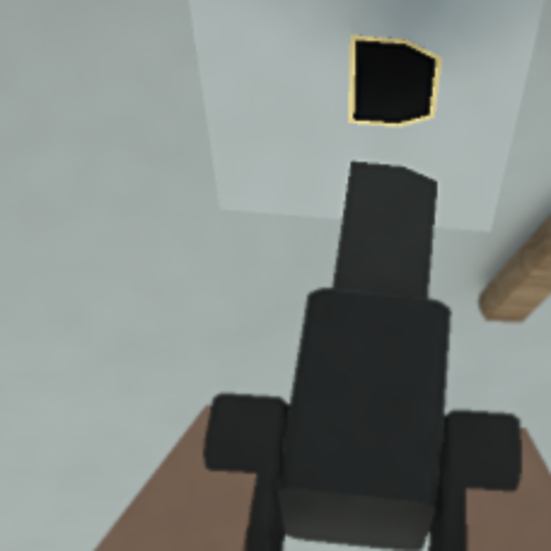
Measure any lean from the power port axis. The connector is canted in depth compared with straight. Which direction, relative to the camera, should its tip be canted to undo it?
Away from the camera
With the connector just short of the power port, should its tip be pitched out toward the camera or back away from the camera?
Back away from the camera
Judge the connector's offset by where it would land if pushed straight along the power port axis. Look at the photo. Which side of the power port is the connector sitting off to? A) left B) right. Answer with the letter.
B
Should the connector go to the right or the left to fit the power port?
It should go to the left.
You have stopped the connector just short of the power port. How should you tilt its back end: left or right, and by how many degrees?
Right, 2°
